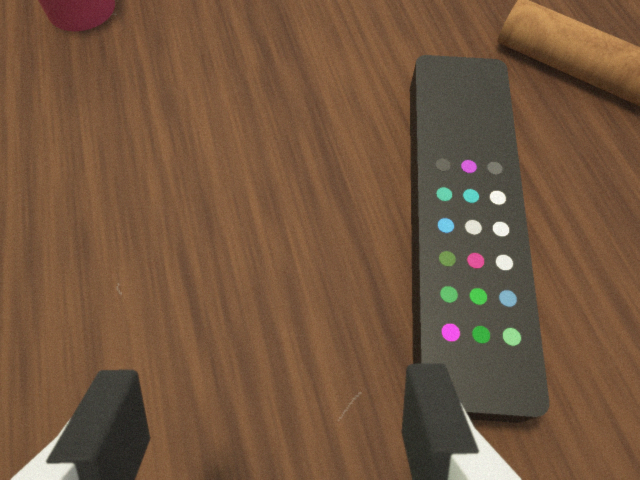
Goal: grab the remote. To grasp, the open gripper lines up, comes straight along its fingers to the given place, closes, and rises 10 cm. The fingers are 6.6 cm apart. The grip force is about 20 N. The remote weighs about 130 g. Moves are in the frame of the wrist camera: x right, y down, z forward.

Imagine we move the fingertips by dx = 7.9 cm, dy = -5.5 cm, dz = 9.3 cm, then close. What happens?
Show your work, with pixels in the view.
Open fingertips: (398, 210) and (547, 208)
Their height above the table: 2.1 cm
Way in: clear.
The fingers overlap it by 0.9 cm from their tips.
Width at the pads: 4.8 cm
Once gripped, the pads press on it about 5° from head-on.
Weight: about 130 g
Center of mass: (465, 214)
The pads can hold that.
Answer: It's held firmly, and lifts cleanly.
